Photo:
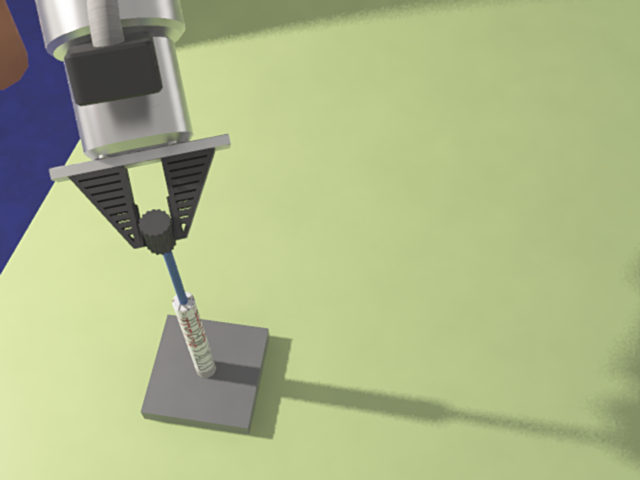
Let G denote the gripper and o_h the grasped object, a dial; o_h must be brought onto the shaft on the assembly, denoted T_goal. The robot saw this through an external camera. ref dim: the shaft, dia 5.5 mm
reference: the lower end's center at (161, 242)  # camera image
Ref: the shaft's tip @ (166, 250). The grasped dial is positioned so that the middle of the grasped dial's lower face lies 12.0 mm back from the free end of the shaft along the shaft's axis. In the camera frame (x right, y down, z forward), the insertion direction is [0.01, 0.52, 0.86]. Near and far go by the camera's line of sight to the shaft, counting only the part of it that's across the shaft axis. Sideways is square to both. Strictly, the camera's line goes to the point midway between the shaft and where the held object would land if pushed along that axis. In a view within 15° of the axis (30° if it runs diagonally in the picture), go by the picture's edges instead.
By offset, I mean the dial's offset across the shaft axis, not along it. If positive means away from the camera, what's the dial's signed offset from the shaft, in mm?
-2 mm
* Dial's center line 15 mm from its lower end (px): (156, 227)
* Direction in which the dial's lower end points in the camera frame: [0.02, 0.51, 0.86]
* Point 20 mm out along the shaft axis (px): (160, 230)
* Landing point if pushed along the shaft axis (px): (165, 253)
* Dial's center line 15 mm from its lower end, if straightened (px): (156, 226)
